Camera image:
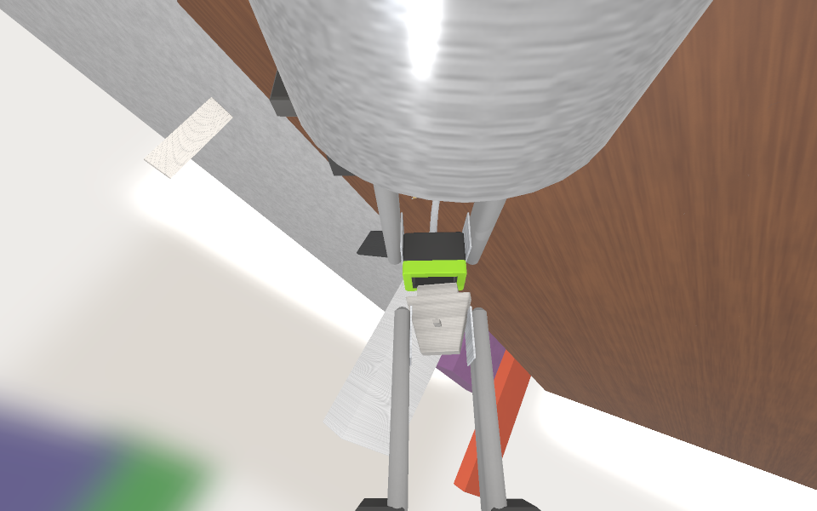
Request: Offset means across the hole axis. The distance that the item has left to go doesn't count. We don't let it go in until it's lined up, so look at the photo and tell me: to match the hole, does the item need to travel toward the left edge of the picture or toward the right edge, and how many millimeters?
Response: Toward the left edge, 1.9 mm
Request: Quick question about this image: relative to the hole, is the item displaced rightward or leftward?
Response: It's displaced rightward.
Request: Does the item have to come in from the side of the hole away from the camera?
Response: Yes
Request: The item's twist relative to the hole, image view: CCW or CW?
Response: CCW
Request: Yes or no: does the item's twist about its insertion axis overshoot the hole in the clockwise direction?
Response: No
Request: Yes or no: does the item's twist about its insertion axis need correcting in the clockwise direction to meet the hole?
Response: Yes
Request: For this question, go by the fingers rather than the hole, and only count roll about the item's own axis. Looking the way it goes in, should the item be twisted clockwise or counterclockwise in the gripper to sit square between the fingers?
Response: It should be twisted clockwise in the gripper.
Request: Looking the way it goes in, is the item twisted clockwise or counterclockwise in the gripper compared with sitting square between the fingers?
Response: It's twisted counterclockwise in the gripper.
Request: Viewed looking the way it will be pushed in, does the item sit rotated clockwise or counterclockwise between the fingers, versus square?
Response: counterclockwise
